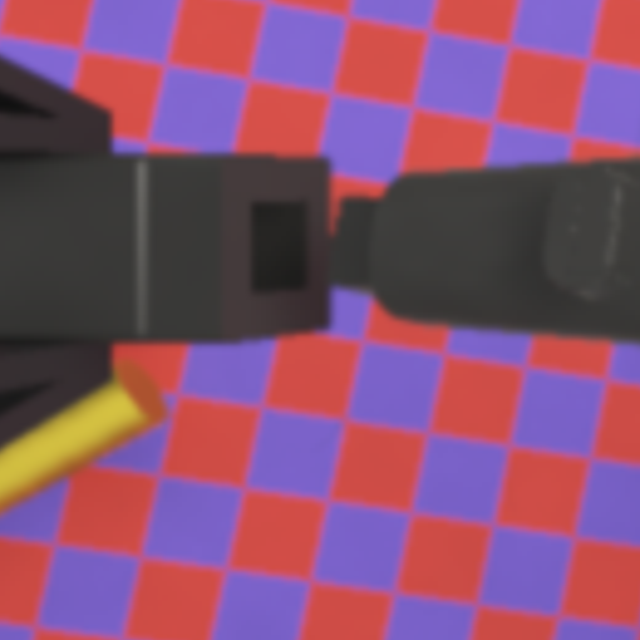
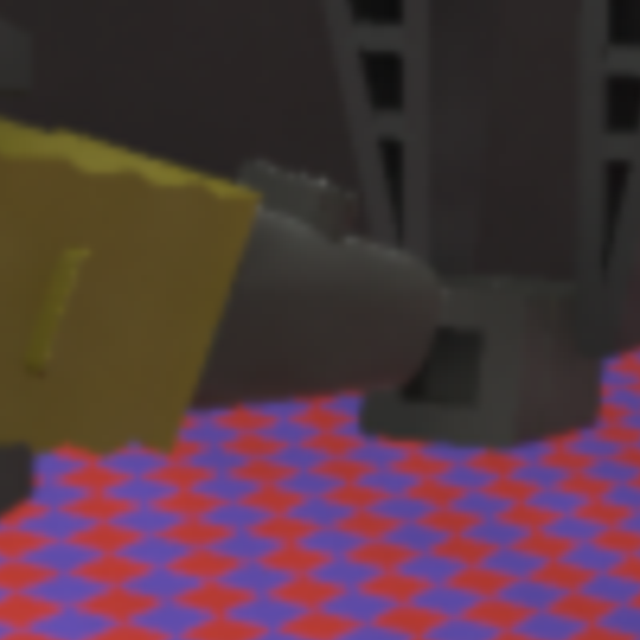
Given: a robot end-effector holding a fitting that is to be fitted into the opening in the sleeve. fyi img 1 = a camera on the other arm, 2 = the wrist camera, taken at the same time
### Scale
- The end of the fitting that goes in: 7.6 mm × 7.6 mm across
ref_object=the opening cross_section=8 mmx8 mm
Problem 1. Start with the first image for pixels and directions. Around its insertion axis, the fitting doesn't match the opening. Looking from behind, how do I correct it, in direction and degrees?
Counter-clockwise by 12°

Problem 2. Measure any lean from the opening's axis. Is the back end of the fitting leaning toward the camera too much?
Yes

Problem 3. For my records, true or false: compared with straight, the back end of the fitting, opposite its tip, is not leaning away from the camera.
True

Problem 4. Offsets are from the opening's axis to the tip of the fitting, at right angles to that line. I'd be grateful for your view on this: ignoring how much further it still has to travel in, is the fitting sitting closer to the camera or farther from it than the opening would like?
closer

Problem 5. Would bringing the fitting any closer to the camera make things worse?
Yes
